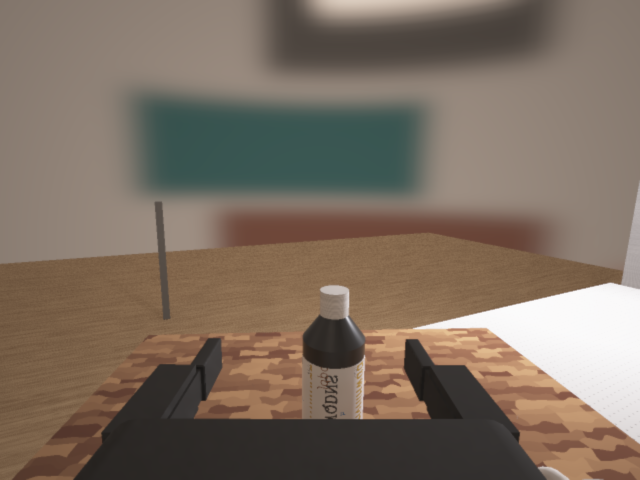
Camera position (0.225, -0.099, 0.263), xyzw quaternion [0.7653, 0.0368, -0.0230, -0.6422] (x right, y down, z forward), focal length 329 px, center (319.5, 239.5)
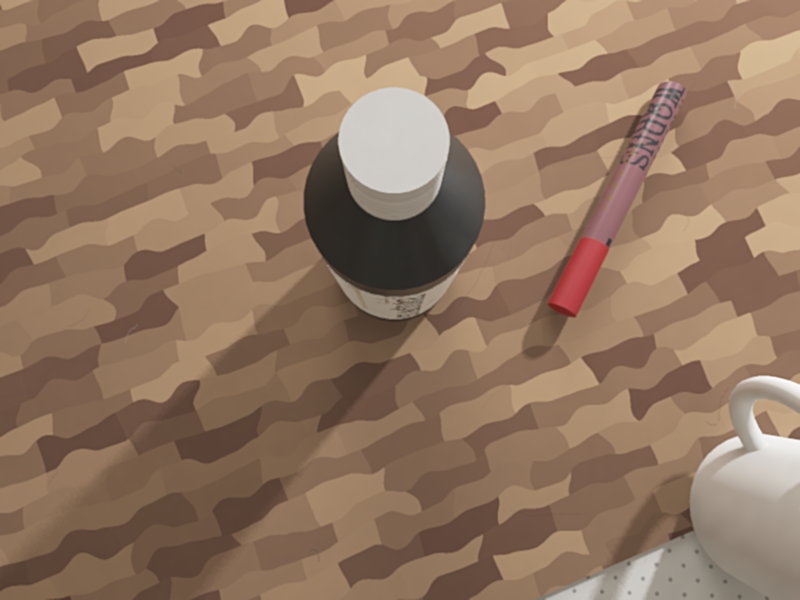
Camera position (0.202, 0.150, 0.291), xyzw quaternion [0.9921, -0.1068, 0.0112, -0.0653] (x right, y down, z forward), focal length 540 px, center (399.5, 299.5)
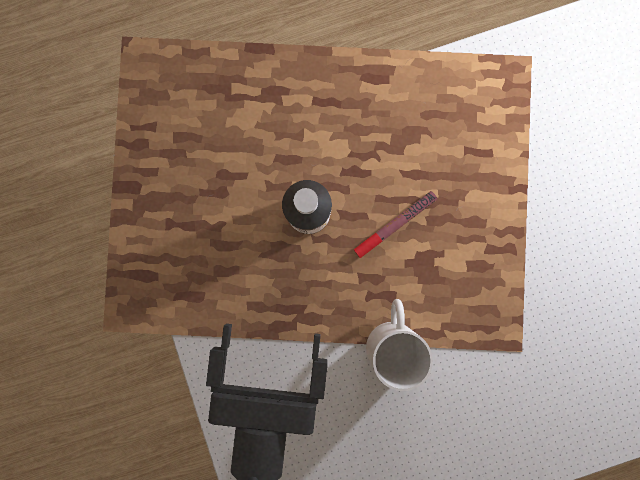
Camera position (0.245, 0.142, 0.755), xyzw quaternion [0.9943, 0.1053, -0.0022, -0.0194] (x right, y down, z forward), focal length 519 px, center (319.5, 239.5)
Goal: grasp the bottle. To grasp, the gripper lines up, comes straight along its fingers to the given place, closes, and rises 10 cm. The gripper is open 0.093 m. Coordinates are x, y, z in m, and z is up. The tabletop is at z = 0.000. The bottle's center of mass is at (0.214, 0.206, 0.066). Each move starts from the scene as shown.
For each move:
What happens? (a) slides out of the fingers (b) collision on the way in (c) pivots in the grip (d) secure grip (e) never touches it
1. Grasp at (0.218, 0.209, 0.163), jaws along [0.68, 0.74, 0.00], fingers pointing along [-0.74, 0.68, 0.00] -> d
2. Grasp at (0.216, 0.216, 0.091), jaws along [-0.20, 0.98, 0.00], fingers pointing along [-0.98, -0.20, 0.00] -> d
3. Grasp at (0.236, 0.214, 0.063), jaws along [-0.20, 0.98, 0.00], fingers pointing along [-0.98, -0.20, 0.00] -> a
